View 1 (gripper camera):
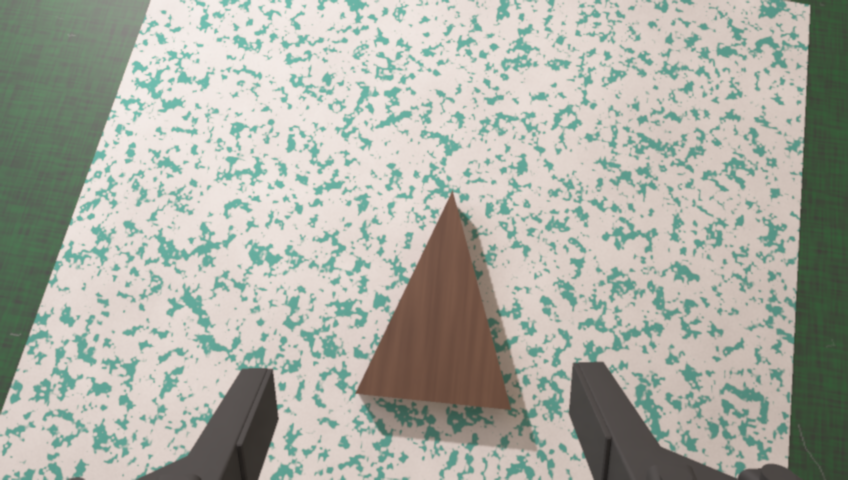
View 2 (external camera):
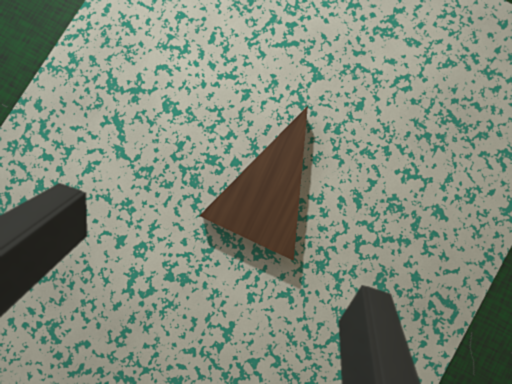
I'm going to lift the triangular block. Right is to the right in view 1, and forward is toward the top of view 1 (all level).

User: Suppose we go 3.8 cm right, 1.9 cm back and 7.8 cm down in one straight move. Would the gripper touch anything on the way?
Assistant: No
